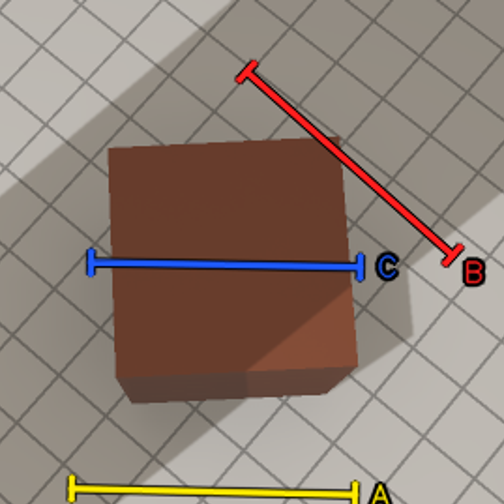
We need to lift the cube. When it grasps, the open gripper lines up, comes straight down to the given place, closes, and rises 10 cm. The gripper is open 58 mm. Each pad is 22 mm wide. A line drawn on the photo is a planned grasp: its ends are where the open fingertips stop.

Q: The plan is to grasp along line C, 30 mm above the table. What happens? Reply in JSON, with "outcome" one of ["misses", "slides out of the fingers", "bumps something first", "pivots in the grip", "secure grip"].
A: {"outcome": "secure grip"}
